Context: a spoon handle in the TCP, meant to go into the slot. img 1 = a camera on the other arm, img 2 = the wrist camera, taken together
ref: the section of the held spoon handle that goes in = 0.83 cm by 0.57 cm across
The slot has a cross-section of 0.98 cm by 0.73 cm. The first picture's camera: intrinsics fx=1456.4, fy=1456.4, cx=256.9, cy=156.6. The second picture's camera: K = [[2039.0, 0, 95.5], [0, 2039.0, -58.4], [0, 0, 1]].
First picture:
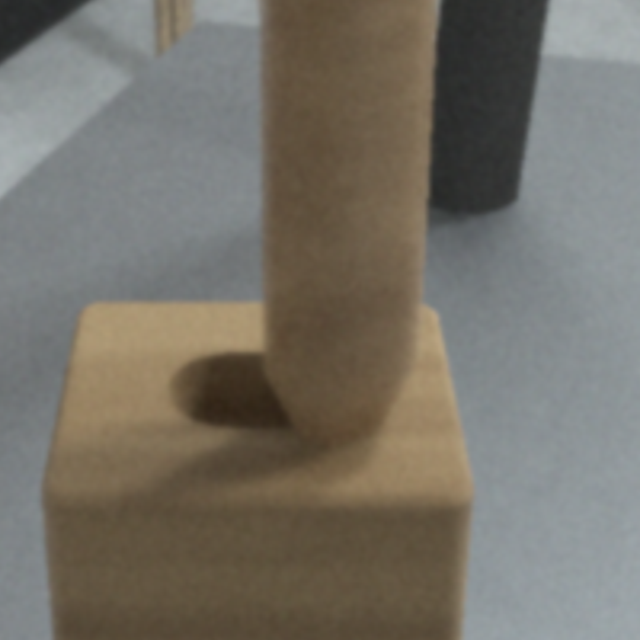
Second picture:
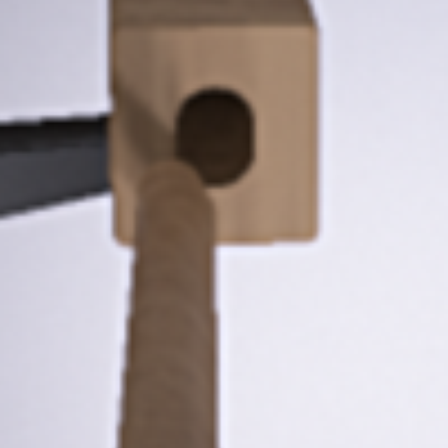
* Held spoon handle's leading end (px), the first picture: [340, 420]
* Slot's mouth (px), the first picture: [257, 388]
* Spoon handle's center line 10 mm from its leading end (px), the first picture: [343, 257]
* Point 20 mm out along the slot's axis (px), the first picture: [257, 47]
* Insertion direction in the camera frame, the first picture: [0.00, 0.90, 0.43]
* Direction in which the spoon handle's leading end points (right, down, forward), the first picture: [0.01, 0.89, 0.46]
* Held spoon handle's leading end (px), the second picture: [177, 185]
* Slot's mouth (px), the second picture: [215, 137]
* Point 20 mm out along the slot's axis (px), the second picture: [225, 227]
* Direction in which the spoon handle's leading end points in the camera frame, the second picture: [0.05, -0.26, 0.96]
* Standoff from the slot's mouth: 0.4 mm
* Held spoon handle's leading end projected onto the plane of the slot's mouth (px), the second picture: [177, 183]
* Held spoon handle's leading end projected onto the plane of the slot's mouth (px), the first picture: [340, 426]
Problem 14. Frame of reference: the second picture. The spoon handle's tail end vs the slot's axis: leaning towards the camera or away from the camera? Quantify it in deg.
1° towards
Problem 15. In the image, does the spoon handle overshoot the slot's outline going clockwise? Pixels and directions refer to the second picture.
No.
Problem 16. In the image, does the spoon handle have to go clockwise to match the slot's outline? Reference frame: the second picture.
Yes.
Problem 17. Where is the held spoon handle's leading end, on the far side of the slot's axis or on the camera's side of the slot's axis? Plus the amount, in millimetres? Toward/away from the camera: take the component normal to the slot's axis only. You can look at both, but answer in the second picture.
4.1 mm to the far side
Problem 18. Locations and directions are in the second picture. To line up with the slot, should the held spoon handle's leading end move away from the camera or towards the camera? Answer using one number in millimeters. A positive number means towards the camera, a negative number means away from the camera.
4.1
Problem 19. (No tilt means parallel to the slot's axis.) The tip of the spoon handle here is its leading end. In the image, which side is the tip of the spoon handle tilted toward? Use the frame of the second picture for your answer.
Right
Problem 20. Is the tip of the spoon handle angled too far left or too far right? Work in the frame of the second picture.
Too far right
